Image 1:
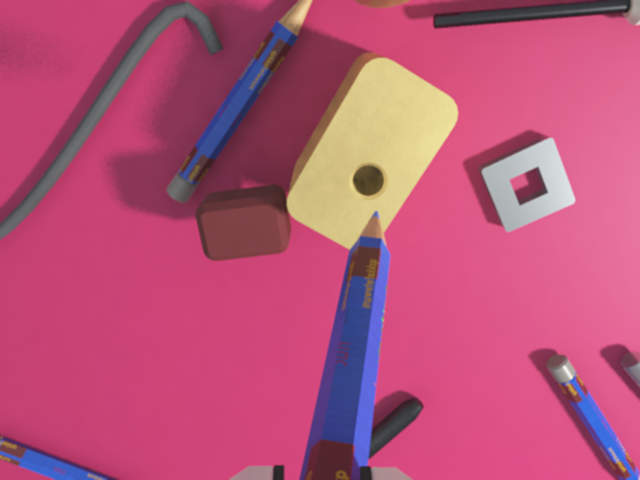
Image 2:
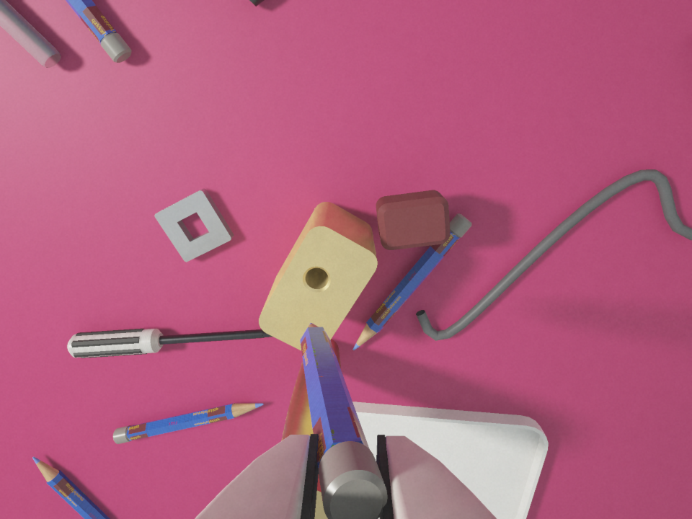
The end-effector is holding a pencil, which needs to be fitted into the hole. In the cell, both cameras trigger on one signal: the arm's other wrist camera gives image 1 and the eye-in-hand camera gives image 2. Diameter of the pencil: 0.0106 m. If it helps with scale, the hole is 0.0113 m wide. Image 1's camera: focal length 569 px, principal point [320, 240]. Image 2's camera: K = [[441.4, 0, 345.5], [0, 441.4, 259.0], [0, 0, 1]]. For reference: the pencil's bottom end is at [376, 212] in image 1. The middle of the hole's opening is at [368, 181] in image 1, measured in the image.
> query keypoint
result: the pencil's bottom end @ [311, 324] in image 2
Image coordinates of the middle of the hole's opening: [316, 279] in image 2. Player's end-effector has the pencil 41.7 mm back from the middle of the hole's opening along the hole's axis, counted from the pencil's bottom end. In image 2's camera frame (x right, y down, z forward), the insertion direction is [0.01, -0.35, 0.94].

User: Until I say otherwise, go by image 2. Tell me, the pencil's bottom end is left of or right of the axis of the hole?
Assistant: Right
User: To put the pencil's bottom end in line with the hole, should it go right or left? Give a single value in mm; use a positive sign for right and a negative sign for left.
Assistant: -1.0
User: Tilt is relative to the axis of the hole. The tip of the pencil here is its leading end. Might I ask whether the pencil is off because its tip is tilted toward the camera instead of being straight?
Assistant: No
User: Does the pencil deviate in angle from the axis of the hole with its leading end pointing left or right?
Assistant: Left
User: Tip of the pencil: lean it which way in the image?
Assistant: Right
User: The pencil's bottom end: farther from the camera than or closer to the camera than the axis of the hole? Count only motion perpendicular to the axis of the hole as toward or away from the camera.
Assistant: Farther
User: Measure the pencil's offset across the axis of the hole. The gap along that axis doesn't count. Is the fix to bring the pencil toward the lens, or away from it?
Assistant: Toward the lens, 1.4 mm.
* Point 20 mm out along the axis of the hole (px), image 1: [372, 196]
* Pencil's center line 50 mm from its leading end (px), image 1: [357, 329]
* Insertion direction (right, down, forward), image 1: [0.01, -0.35, 0.94]
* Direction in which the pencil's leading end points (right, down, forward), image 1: [0.16, -0.54, 0.83]
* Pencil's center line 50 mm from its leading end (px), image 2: [323, 371]
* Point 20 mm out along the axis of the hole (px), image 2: [313, 297]
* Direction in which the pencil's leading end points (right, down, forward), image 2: [-0.15, -0.13, 0.98]
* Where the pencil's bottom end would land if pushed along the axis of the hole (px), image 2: [318, 282]
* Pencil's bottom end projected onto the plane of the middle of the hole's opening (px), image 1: [366, 177]
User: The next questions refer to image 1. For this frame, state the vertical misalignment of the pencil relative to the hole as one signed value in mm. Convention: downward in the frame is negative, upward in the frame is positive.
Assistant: +1.6 mm
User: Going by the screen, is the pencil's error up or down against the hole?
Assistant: The error is up on the screen.
